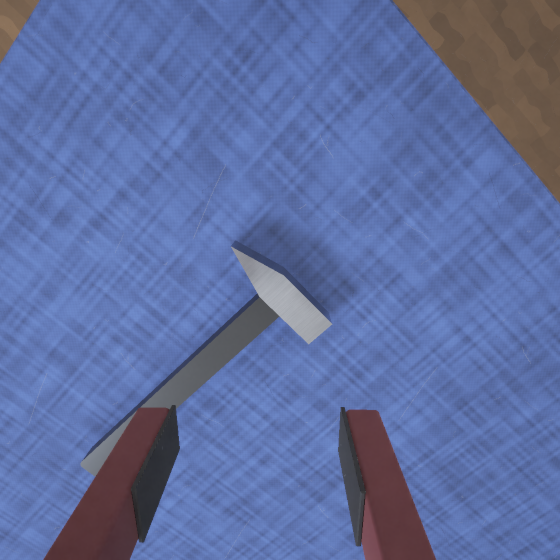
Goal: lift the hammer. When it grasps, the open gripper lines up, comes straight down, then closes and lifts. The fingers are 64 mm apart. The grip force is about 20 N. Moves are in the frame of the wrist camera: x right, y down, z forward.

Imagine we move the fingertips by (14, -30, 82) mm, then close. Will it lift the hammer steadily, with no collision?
No

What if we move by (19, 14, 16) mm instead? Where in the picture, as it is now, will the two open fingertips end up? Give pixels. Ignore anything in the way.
(231, 444) and (376, 446)

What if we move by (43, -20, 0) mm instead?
(285, 377) and (447, 378)
